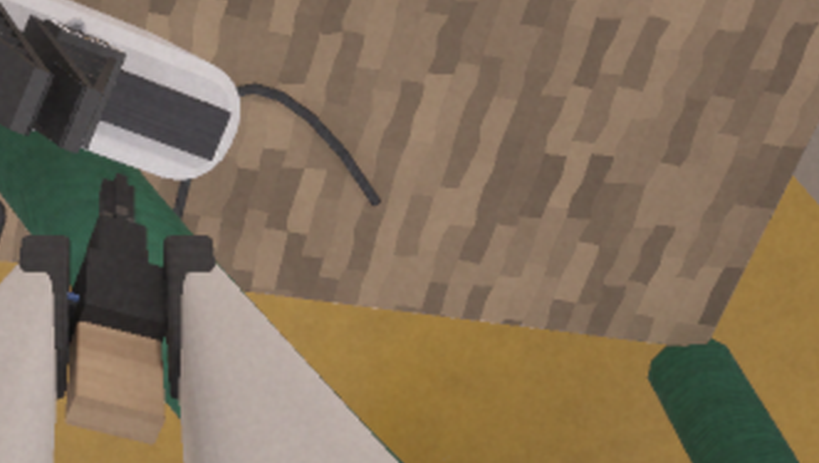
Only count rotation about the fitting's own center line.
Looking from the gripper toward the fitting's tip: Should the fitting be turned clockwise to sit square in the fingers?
No
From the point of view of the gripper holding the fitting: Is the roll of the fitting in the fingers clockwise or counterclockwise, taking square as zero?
Clockwise
